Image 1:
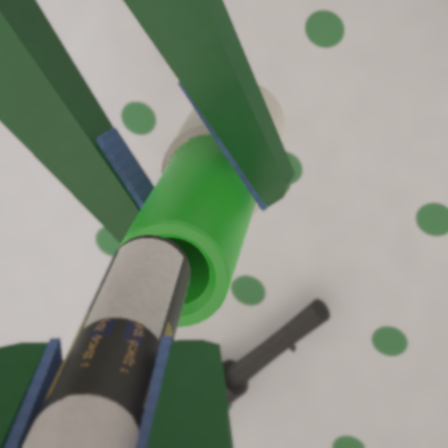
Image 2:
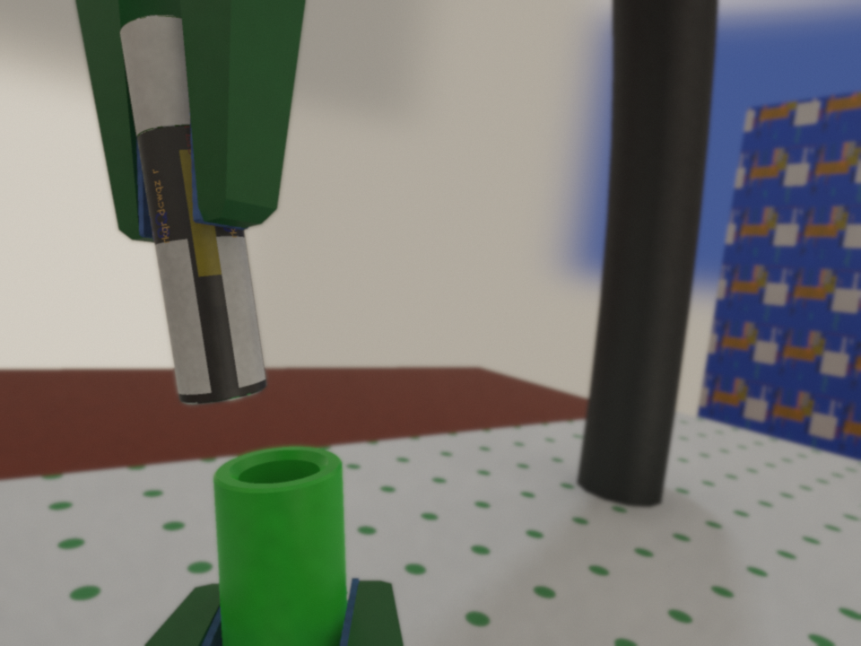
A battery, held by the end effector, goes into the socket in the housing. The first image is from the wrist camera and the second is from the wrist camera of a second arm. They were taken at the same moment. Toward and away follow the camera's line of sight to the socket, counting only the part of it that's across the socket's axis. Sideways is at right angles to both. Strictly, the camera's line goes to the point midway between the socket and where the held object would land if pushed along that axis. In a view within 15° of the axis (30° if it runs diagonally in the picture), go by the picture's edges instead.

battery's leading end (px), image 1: (150, 271)
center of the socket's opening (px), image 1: (170, 275)
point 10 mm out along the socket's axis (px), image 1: (152, 317)
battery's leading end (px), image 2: (224, 395)
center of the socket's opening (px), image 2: (279, 465)
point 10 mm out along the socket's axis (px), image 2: (276, 394)
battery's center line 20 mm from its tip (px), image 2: (200, 236)
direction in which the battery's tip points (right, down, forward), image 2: [0.12, 0.99, 0.09]
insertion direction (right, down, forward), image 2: [0.02, 0.99, 0.10]
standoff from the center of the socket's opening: 11.3 mm
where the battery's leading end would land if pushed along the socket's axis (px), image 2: (229, 482)
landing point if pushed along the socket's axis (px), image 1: (172, 227)

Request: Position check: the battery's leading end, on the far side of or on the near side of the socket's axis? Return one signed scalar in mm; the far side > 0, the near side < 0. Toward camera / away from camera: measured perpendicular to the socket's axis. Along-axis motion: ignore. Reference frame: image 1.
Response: -7.1

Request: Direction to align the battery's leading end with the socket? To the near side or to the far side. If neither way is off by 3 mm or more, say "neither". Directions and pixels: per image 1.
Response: far side

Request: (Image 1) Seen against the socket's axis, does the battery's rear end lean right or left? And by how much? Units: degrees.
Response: 3 degrees right

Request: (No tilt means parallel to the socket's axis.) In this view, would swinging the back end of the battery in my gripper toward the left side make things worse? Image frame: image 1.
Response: No

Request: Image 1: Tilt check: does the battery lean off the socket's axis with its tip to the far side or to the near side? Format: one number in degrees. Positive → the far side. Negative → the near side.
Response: 5

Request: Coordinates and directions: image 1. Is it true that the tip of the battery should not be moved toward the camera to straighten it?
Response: No
